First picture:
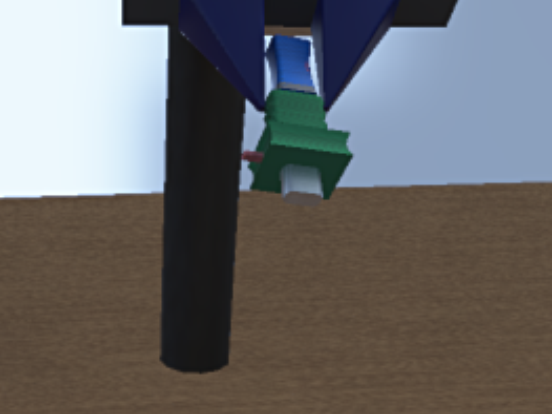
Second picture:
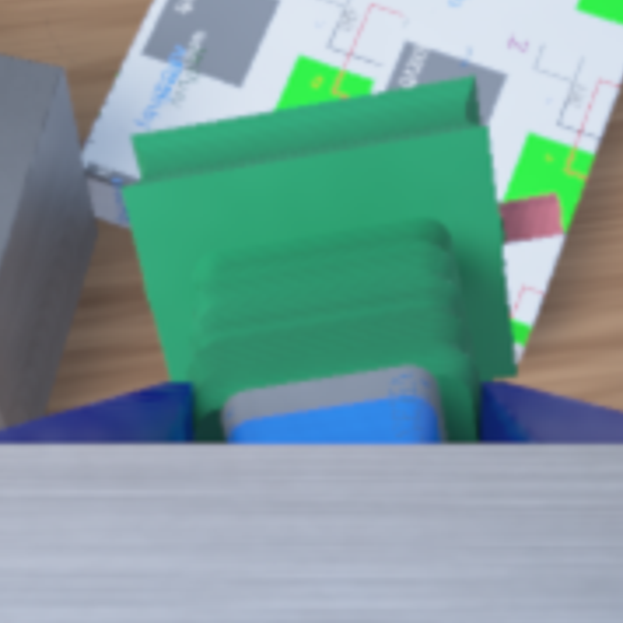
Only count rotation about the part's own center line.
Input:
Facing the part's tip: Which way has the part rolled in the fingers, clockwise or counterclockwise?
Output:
Clockwise

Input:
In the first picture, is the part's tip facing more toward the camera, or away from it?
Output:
Toward

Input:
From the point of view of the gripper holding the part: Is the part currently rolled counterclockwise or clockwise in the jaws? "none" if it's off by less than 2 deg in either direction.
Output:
Counterclockwise

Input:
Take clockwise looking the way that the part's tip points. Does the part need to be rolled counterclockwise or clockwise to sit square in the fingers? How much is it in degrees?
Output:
10 deg clockwise
